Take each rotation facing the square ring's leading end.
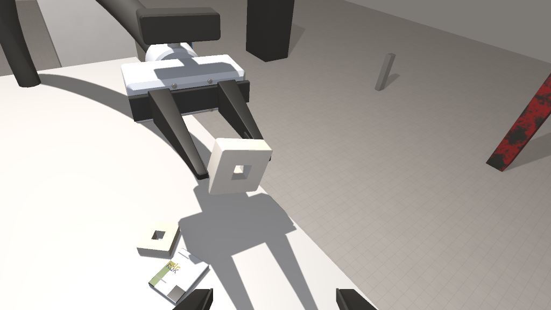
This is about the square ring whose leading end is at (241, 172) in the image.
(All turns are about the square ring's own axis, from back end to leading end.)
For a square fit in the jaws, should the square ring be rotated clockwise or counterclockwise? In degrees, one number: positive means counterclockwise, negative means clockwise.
17
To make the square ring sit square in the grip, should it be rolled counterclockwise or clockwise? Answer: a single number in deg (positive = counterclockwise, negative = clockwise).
17
